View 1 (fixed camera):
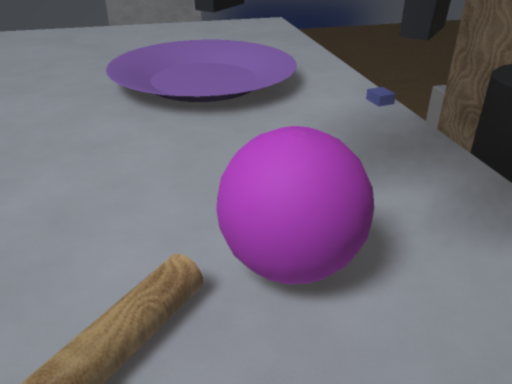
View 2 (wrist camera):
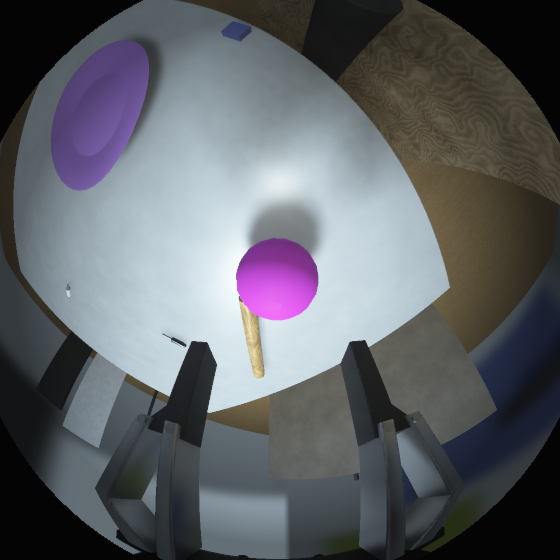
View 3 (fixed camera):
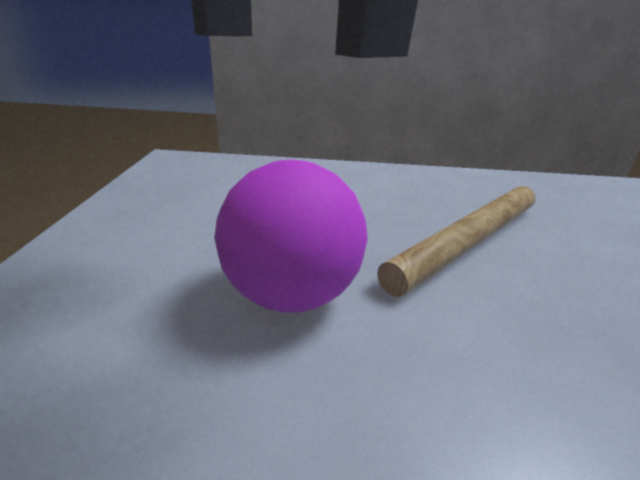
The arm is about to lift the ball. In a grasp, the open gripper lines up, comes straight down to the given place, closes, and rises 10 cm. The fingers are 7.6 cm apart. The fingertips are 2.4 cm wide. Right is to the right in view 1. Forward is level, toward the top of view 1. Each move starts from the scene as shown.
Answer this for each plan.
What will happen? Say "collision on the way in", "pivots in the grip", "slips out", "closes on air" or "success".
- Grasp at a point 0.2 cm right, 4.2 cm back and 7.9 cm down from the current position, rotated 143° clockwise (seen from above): slips out
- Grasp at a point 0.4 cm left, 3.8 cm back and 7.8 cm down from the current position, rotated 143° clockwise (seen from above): slips out
